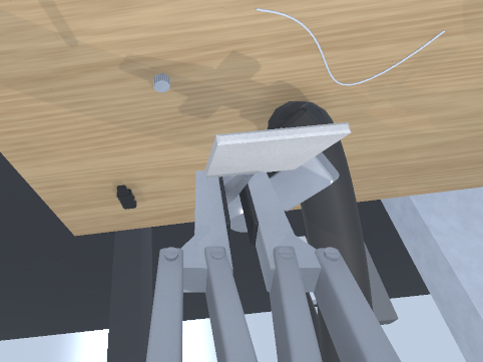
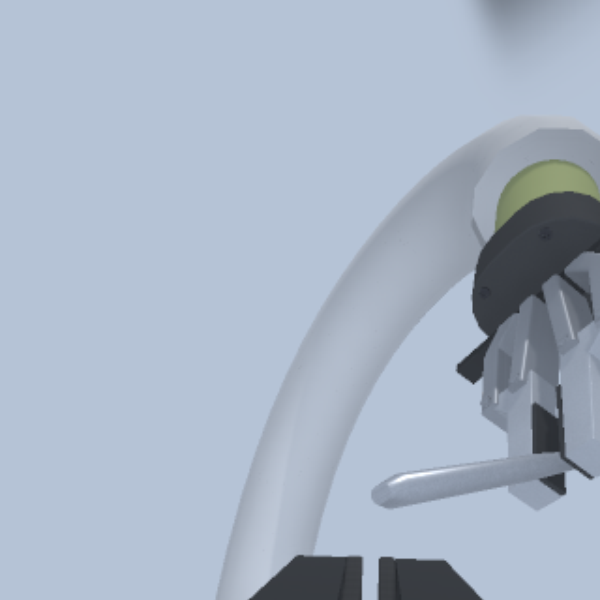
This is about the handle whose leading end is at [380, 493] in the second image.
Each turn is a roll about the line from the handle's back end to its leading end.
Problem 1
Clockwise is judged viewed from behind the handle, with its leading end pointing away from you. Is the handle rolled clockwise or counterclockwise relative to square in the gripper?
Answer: counterclockwise

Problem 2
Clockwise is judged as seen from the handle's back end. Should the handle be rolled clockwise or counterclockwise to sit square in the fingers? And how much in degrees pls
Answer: 6° clockwise

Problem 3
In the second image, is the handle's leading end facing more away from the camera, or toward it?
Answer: toward
